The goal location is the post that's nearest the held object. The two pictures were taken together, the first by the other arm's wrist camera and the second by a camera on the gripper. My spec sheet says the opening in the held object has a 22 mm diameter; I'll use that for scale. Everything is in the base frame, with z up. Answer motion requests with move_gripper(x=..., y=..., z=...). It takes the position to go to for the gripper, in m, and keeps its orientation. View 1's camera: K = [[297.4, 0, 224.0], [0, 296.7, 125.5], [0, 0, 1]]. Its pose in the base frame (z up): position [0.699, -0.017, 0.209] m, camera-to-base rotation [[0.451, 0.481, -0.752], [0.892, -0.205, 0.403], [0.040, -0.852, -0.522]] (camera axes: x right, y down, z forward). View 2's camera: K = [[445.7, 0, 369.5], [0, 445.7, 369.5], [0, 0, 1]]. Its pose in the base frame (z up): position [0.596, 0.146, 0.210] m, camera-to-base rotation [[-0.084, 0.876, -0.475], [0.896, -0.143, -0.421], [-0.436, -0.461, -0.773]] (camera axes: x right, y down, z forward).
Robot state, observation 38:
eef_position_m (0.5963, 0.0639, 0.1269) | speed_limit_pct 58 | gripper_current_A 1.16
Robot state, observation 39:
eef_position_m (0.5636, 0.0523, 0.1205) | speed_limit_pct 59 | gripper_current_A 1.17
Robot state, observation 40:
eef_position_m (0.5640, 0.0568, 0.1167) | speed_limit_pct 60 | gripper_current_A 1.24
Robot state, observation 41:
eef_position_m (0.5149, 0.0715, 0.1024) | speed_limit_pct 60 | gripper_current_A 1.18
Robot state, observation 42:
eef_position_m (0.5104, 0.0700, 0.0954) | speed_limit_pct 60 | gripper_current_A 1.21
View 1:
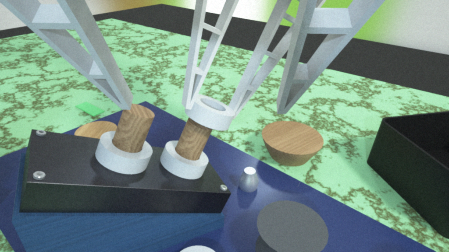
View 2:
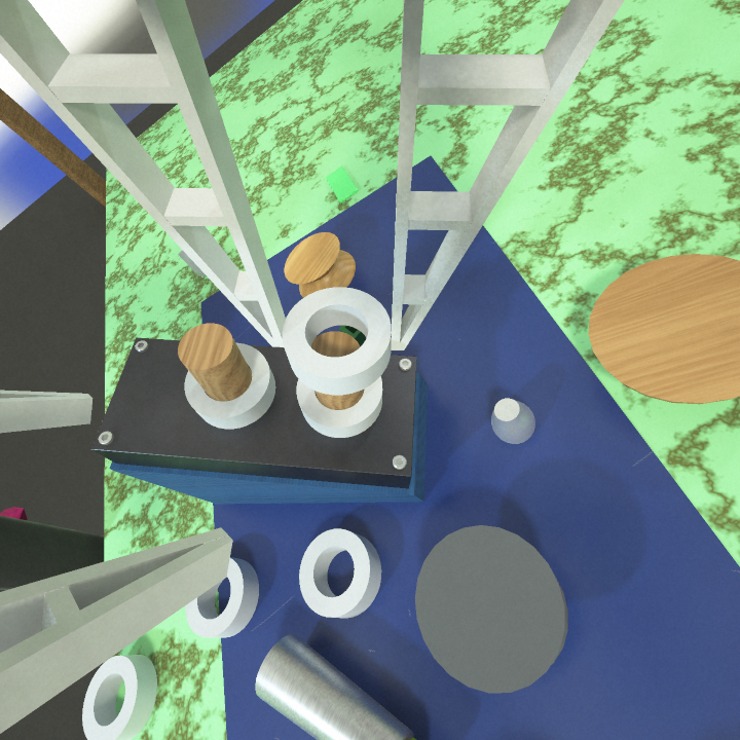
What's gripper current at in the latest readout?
1.21 A
